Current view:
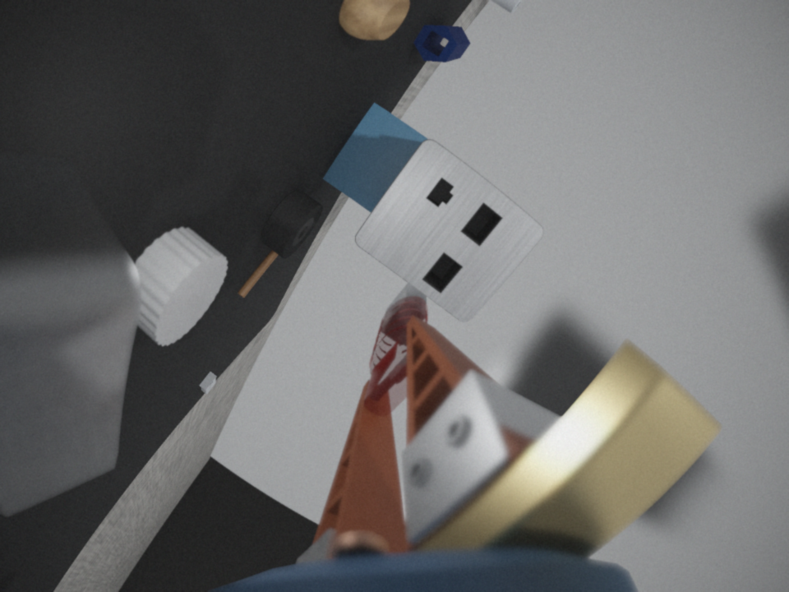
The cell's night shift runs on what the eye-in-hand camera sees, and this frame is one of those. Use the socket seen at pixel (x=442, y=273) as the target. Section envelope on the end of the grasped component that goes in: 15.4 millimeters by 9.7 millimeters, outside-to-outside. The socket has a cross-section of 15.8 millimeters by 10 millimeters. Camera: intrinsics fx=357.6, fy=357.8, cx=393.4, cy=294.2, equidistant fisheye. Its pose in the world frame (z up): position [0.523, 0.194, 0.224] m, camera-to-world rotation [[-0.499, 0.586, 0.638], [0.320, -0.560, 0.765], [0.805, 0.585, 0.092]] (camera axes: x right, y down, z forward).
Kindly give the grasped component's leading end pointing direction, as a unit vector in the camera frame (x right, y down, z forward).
[0.09, -0.36, 0.93]
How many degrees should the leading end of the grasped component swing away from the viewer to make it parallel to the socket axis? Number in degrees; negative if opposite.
0
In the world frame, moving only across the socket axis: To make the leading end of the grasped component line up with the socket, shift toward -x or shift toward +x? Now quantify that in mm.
-x, 12.8 mm
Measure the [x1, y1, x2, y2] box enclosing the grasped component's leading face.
[387, 282, 425, 319]
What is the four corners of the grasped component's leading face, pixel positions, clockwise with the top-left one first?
[408, 282], [425, 295], [404, 319], [387, 307]
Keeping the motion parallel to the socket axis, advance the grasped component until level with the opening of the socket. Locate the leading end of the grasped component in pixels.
[411, 283]
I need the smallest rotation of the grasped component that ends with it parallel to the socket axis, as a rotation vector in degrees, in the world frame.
[3, -1, 1]
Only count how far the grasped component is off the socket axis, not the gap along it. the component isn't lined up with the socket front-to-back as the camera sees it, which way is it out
back, away from the camera
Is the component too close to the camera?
No.
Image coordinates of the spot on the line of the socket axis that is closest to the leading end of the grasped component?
[441, 289]
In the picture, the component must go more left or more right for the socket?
More right
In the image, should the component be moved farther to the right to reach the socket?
Yes
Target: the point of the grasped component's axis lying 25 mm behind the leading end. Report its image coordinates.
[402, 327]
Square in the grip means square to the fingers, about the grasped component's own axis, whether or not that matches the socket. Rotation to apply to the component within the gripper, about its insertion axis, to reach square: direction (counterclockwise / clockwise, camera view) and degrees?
counterclockwise, 5°
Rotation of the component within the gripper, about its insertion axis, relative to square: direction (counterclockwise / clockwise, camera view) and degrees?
clockwise, 5°
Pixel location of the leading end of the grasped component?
[406, 301]
